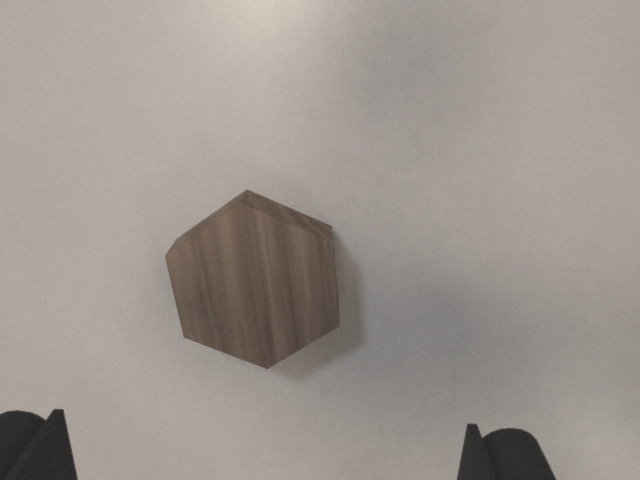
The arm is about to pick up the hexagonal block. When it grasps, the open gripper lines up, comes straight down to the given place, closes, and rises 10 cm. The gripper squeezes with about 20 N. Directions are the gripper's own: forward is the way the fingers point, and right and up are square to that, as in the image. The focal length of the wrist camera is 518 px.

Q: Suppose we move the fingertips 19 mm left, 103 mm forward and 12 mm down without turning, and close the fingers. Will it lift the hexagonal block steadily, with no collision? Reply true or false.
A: true
